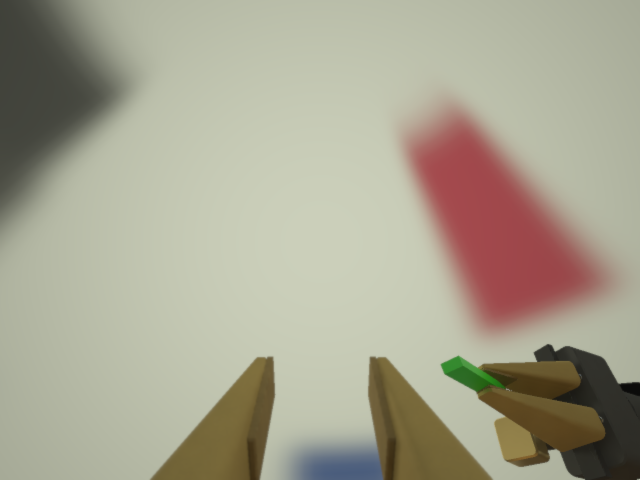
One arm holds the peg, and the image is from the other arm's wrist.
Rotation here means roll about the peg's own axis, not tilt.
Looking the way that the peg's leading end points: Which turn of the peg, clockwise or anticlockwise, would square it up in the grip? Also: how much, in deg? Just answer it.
8 degrees anticlockwise
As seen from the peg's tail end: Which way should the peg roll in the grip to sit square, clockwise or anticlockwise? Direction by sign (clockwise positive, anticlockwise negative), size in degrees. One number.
-8
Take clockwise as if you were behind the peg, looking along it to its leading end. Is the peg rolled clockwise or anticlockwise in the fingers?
Clockwise
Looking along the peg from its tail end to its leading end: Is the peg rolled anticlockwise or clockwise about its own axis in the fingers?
Clockwise
